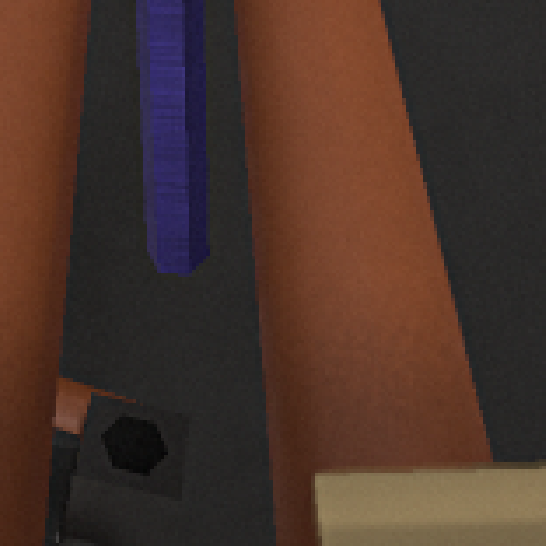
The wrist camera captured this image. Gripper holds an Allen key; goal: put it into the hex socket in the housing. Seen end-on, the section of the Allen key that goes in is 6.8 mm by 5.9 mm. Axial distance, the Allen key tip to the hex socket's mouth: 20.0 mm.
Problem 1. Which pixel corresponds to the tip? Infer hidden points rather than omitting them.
(178, 254)
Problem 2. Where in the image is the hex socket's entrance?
(134, 444)
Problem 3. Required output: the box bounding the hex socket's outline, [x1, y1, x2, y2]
[102, 415, 167, 474]
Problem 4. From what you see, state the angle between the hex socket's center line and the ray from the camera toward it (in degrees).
40
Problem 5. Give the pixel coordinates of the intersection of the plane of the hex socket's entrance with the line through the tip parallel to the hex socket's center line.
(143, 388)
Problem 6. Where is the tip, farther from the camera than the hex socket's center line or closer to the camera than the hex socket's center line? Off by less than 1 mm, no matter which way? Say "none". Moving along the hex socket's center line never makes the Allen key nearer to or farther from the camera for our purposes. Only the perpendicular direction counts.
Farther
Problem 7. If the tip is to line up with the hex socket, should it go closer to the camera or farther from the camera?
Closer
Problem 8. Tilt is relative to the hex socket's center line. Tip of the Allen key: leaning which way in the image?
Right
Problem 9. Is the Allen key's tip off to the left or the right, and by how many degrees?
The right, 12°
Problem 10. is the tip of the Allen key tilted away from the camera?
yes
